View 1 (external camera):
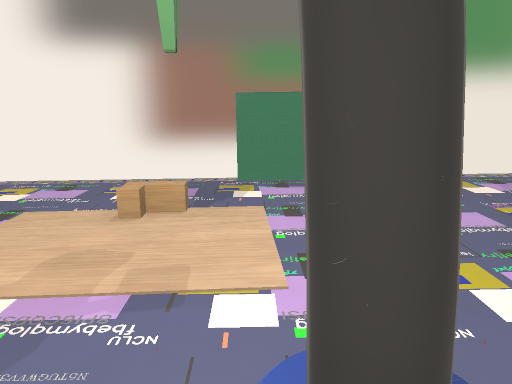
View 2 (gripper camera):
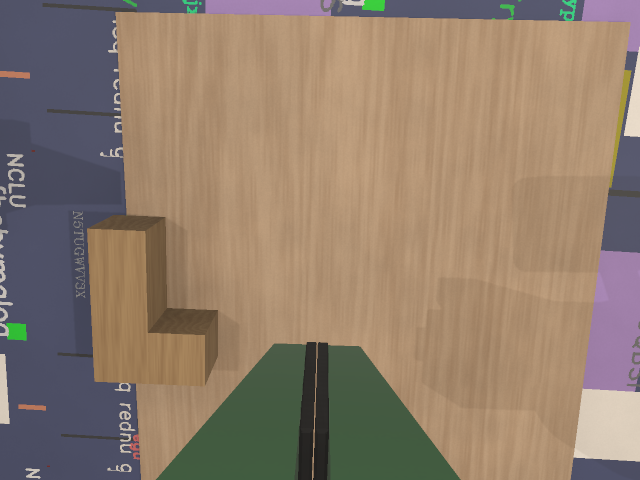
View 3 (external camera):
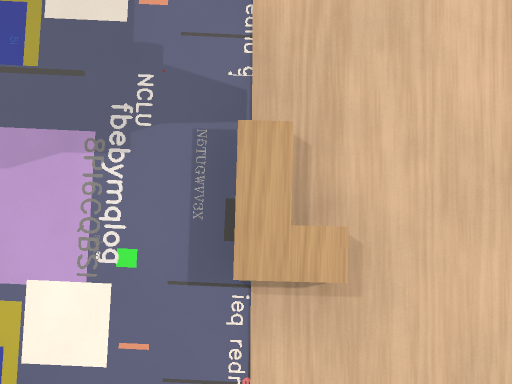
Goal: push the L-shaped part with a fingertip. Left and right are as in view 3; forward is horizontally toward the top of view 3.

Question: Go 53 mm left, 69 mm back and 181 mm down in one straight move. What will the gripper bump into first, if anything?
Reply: The L-shaped part
